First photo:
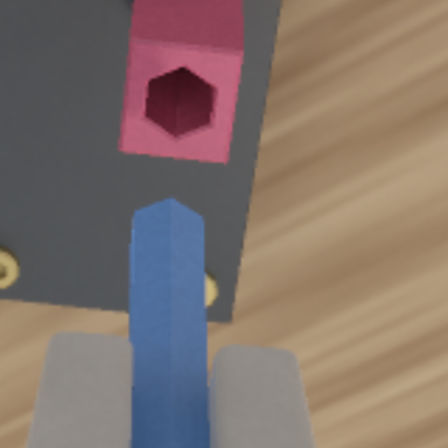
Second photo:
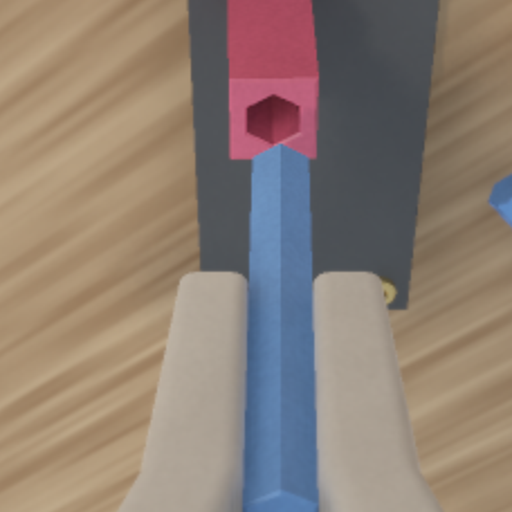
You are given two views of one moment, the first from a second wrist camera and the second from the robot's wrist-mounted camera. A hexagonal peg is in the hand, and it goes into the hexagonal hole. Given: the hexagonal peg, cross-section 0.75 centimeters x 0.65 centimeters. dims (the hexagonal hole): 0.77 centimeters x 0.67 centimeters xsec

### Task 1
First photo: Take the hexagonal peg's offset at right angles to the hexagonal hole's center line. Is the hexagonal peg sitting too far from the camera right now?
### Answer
Yes
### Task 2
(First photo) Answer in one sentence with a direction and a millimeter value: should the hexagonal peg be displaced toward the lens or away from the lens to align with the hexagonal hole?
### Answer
It should be displaced 4.9 mm toward the lens.
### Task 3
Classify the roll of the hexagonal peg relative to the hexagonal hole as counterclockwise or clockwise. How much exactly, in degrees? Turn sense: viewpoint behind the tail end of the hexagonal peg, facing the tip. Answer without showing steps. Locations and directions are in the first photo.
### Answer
0°
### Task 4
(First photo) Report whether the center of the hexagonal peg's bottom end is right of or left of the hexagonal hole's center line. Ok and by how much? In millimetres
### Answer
0.5 mm left
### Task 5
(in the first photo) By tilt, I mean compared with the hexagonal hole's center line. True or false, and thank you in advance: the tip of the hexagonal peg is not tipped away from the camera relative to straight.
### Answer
True
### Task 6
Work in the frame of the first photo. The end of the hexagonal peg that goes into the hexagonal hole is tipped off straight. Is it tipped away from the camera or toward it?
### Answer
toward
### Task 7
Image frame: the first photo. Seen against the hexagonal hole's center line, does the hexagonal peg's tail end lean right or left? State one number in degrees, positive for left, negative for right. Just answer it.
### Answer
-2
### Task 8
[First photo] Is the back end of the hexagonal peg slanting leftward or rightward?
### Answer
It slants rightward.
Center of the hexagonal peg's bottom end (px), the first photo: [166, 229]
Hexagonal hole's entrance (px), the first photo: [179, 103]
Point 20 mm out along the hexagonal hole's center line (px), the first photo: [174, 201]
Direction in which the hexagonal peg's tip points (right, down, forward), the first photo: [0.00, -0.67, 0.74]
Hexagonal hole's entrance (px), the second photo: [273, 121]
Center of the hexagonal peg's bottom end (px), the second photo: [280, 169]
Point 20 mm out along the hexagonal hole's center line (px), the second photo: [279, 222]
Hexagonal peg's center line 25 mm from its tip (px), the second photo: [280, 305]
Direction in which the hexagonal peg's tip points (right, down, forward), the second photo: [0.00, -0.67, 0.74]
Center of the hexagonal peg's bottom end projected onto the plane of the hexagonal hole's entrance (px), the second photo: [275, 88]
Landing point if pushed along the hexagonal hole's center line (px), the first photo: [171, 148]
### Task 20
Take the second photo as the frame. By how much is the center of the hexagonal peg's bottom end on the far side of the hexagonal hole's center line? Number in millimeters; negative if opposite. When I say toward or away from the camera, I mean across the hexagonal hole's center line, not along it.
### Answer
-4.9
